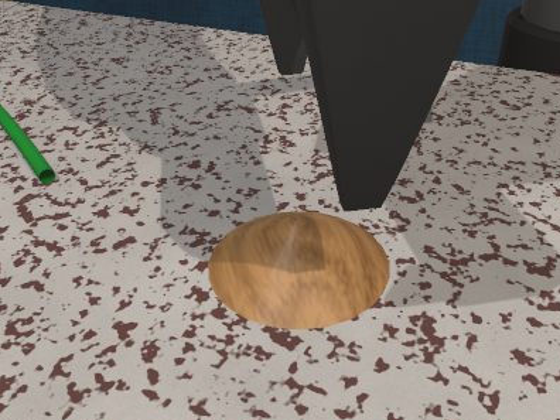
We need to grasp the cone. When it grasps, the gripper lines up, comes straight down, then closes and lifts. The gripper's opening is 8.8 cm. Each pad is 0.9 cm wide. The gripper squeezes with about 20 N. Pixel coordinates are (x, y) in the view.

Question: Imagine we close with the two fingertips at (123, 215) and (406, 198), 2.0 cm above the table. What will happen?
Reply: The fingers miss it, and close on air.
